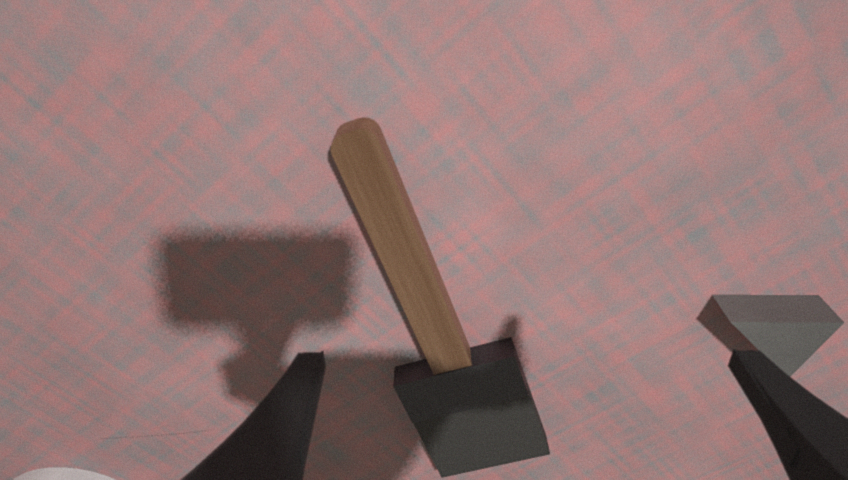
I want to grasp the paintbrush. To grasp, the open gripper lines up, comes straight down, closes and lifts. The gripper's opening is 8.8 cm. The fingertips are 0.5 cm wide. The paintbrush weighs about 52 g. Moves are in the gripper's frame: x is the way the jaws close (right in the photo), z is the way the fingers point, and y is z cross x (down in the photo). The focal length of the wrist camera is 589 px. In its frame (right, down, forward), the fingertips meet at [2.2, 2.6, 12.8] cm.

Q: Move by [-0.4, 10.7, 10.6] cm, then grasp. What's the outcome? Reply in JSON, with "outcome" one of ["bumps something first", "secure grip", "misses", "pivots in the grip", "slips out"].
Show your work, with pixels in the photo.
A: Open fingertips: [374, 370] and [562, 369]
Their height above the table: 0.7 cm
Way in: clear.
The fingers overlap it by 0.6 cm from their tips.
Width at the pads: 4.2 cm
Once gripped, the pads press on it about 20° from head-on.
Weight: about 52 g
Center of mass: [452, 360], 0.6 cm horizontally from the middle of where it's gripped
The pads can hold that.
Answer: {"outcome": "secure grip"}
